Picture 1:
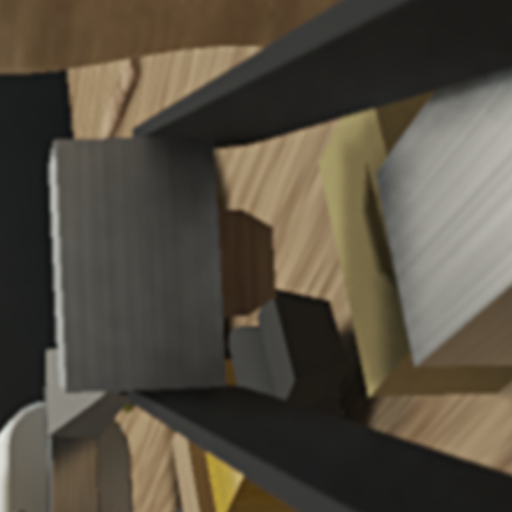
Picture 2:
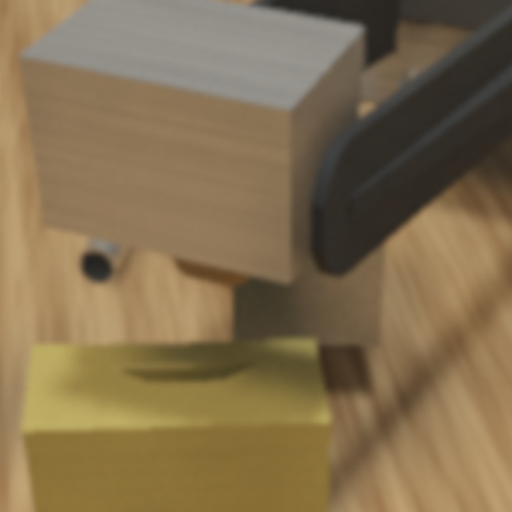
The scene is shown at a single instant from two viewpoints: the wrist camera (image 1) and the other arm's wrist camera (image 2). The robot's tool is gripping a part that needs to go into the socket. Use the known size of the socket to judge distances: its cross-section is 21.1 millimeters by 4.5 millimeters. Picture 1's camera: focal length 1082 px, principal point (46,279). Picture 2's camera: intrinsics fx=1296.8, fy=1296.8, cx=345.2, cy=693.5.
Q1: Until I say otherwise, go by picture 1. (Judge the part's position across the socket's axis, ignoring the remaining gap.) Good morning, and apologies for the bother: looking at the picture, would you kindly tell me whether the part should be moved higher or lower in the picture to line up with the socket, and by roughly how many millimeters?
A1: Higher, by 4.3 mm
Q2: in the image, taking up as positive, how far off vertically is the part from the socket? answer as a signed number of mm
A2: -4.3 mm
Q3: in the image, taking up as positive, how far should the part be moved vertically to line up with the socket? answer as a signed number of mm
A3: +4.3 mm
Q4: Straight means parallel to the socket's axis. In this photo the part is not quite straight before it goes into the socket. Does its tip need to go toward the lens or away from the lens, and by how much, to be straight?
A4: Away from the lens, 4.4°
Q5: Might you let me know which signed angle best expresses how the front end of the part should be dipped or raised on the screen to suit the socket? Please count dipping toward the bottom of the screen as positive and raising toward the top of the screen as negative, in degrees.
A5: +2.0°
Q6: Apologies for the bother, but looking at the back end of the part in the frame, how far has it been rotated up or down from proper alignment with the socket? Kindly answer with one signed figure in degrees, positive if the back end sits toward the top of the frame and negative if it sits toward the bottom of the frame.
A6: -2.0°
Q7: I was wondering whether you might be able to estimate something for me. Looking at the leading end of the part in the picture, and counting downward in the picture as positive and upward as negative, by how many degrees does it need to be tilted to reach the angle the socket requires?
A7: +2.0°
